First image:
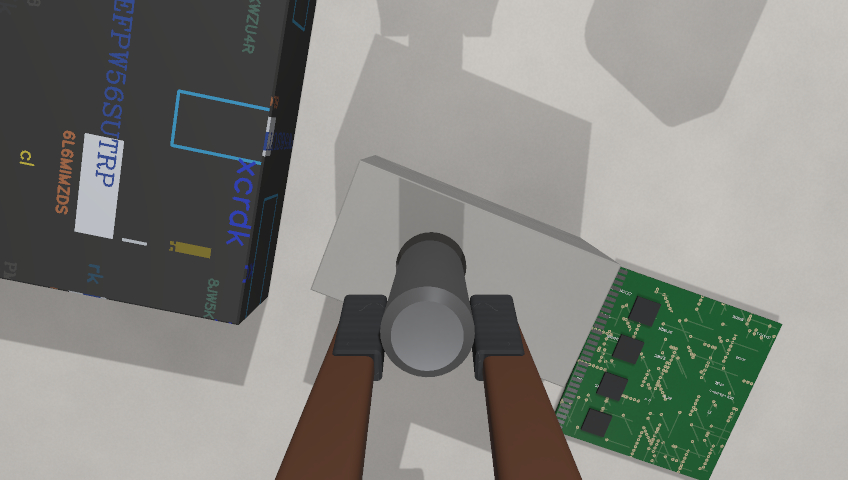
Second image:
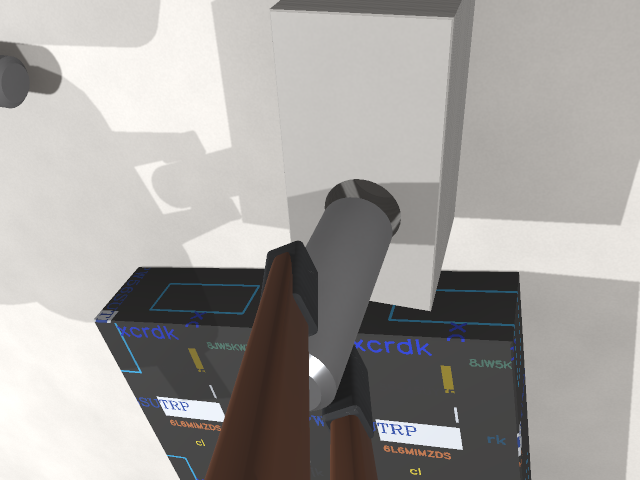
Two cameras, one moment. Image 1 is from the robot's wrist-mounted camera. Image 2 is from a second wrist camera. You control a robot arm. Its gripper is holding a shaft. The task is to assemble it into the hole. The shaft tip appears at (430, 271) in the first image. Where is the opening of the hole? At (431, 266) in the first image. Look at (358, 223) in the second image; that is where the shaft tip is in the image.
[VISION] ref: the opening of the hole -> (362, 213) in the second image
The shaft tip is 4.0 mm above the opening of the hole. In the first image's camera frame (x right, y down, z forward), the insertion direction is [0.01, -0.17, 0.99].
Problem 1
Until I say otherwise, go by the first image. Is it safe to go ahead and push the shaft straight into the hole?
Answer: Yes. It's lined up and straight, so push it straight in.
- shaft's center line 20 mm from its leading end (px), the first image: (429, 291)
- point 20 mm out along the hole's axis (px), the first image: (430, 286)
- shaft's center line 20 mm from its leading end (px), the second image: (334, 278)
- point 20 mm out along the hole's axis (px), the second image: (338, 265)
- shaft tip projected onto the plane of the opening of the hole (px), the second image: (363, 213)
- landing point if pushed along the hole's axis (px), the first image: (430, 267)
